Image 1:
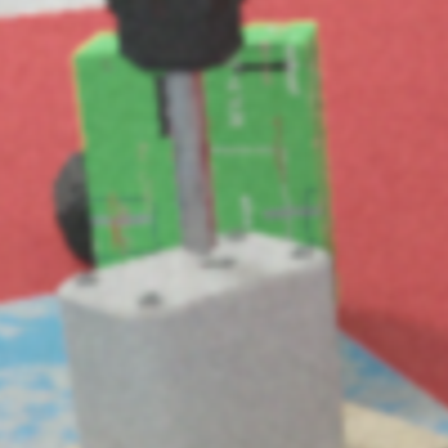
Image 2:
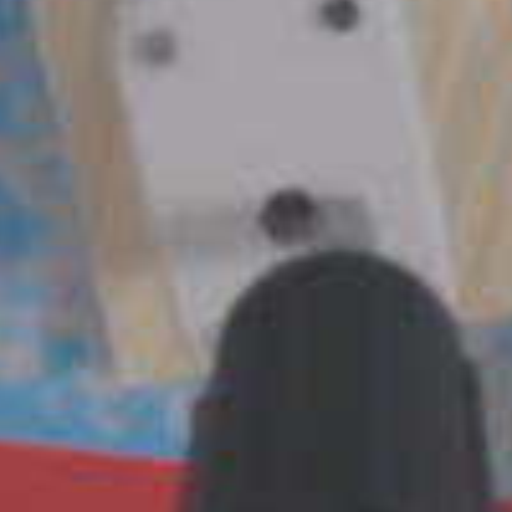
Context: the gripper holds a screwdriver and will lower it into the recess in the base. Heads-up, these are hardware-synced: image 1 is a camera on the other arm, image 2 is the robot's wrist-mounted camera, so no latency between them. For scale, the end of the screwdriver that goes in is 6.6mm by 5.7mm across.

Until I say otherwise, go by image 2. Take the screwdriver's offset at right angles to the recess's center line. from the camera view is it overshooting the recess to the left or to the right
to the right

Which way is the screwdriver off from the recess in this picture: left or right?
right

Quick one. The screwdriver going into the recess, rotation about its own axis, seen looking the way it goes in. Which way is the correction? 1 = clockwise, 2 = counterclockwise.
2

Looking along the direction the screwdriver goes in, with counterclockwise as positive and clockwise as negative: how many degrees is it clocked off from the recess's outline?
-10°
